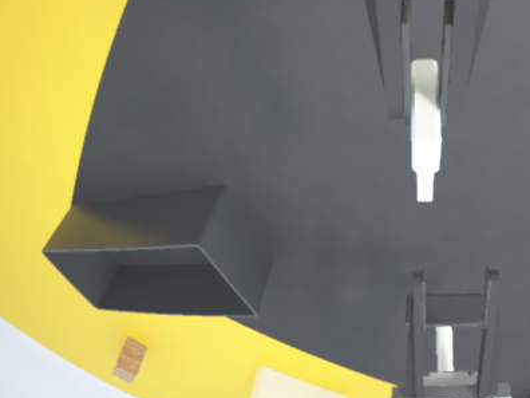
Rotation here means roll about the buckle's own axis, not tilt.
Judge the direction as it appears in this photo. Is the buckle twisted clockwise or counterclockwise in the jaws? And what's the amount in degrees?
Counterclockwise, 2°
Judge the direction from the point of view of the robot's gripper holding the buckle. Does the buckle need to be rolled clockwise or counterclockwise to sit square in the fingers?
Clockwise
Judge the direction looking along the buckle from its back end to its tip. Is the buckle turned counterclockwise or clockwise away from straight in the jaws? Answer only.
Counterclockwise
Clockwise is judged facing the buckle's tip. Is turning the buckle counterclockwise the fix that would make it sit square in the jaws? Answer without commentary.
Yes
